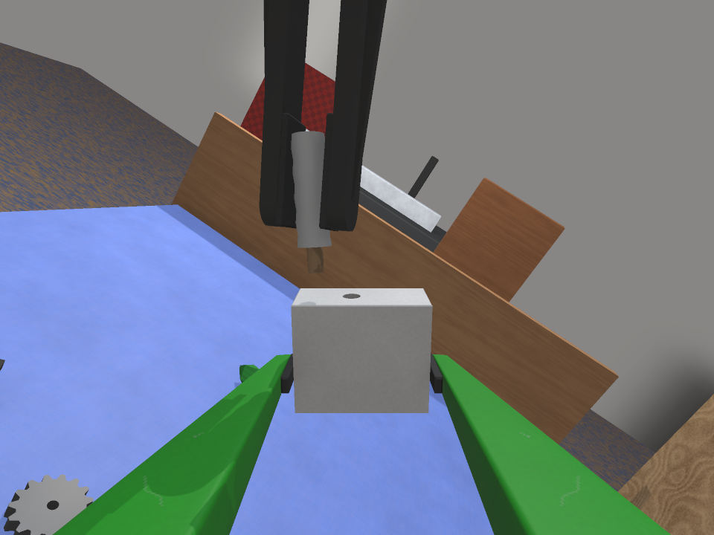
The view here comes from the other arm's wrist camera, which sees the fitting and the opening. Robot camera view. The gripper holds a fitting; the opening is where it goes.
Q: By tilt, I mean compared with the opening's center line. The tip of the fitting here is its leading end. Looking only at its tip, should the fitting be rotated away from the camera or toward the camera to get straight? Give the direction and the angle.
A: Away from the camera, 7°
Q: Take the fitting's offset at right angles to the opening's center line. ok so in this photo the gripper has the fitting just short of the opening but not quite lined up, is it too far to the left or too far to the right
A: too far to the left
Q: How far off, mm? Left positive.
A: 9.8 mm
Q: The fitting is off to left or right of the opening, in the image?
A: Left
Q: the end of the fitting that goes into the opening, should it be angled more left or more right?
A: left
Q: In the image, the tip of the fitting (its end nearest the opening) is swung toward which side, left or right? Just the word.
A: right
